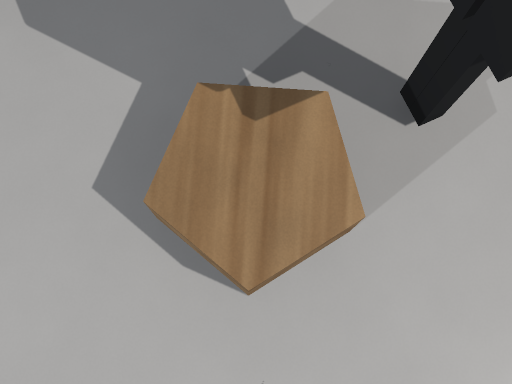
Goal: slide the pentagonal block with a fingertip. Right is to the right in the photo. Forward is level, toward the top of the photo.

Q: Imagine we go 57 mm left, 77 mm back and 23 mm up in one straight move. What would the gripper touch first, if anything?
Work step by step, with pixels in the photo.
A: Path of the gripper's tip: (420, 104) to (276, 304)
Height above the table: 4 mm to 27 mm
After 45 mm, a finger hits the pentagonal block at (346, 159).
Answer: The pentagonal block
